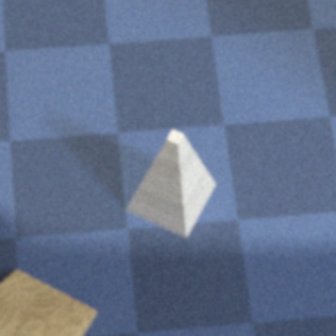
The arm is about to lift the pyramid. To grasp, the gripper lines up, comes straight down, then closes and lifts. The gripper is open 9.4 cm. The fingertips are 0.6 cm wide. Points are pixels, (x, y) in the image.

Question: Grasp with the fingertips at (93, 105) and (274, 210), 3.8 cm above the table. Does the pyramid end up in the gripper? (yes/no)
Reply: yes
